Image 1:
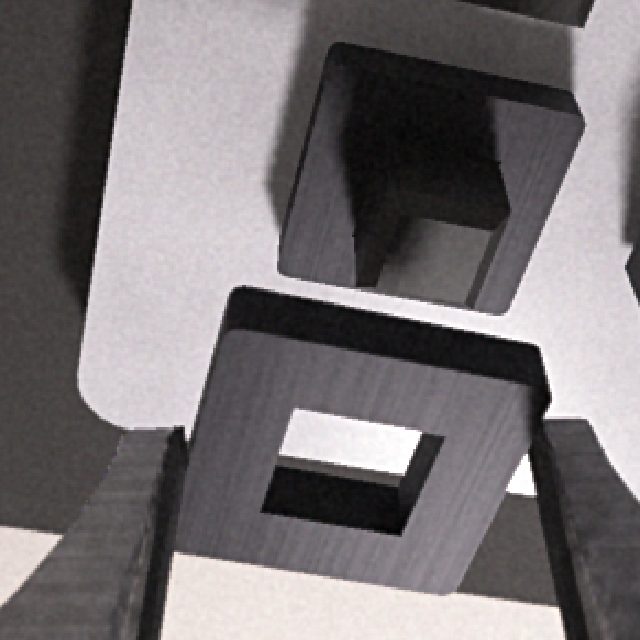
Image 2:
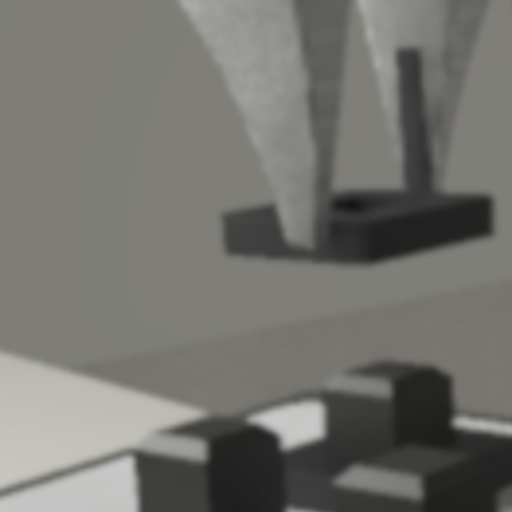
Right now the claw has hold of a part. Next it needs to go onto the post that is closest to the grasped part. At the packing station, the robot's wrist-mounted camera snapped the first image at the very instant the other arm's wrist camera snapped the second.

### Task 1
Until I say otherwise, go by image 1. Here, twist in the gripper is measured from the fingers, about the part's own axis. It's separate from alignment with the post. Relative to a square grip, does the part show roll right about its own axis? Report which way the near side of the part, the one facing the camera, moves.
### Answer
yes
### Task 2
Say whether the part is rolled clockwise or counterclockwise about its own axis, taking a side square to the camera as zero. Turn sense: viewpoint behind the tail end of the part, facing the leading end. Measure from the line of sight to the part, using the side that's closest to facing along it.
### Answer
clockwise
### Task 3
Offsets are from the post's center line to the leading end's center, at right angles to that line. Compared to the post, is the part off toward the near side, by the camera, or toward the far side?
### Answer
Toward the far side, 7.7 mm.
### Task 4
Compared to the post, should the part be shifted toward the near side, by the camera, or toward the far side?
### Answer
Toward the near side, 7.7 mm.
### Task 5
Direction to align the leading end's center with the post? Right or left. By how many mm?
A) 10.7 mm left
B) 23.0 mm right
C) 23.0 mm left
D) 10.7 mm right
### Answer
D
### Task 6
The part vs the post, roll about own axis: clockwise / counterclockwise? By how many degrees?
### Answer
clockwise, 1.4 degrees
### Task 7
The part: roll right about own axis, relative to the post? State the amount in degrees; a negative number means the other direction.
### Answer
1.4
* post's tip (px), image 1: [433, 260]
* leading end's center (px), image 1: [349, 426]
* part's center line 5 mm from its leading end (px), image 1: [350, 461]
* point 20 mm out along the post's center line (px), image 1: [449, 378]
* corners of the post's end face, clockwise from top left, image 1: [400, 214], [492, 231], [464, 304], [376, 287]
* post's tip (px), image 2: [386, 369]
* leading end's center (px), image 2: [361, 245]
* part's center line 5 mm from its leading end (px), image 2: [359, 215]
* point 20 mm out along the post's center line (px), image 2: [377, 244]
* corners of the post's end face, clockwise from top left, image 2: [337, 373], [382, 359], [434, 365], [389, 380]
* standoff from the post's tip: 18.1 mm
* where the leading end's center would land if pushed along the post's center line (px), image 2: [368, 354]
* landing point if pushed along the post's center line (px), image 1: [347, 317]
